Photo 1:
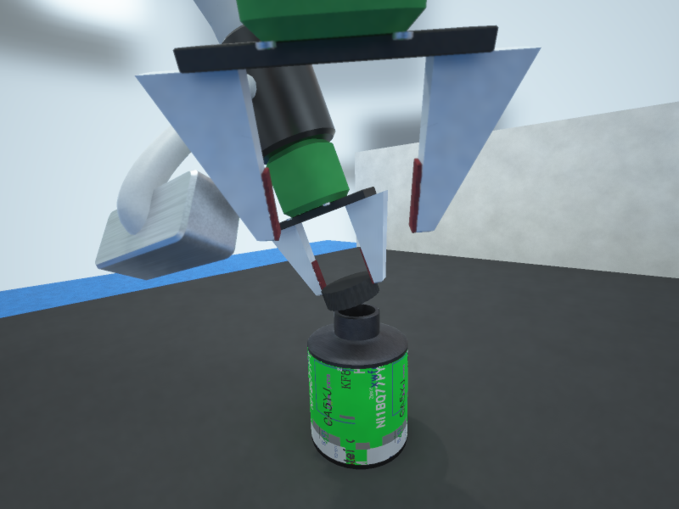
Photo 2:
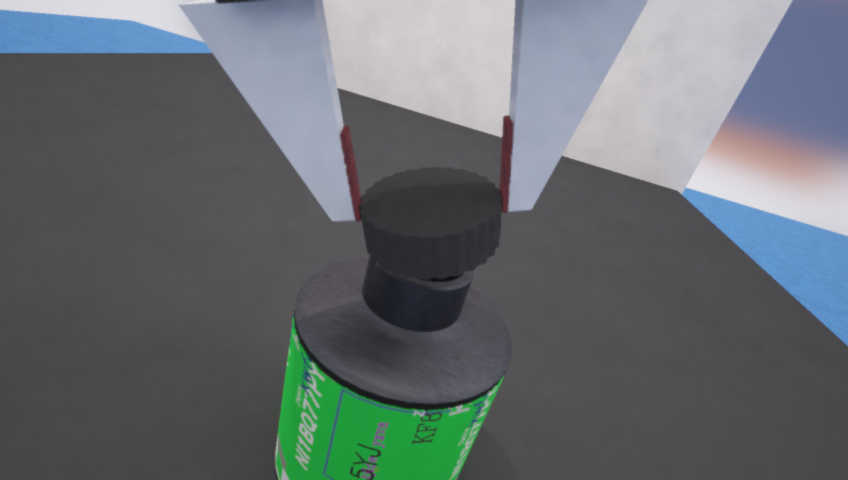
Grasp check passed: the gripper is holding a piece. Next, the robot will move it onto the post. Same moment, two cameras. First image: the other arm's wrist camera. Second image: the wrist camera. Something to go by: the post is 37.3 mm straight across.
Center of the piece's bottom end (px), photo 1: (353, 298)
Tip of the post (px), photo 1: (356, 309)
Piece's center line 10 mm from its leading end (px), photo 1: (349, 286)
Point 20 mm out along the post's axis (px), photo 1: (356, 286)
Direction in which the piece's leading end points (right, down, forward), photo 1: [0.35, 0.93, 0.13]
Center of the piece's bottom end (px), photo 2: (432, 236)
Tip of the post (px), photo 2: (423, 256)
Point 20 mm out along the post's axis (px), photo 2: (438, 205)
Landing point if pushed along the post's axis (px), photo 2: (424, 264)
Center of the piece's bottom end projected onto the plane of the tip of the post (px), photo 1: (353, 312)

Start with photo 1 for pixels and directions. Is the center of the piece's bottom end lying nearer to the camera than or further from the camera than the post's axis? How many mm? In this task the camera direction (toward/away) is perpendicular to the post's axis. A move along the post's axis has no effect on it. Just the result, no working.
Nearer, 4.9 mm

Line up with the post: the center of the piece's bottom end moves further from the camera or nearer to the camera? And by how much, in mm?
Further, 4.9 mm

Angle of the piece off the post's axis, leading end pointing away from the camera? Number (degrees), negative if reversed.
-1

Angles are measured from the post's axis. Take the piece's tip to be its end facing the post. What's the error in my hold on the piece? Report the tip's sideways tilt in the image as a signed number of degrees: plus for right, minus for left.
19°

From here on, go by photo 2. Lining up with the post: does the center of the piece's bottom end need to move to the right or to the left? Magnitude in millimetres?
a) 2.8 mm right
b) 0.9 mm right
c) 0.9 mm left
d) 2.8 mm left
c
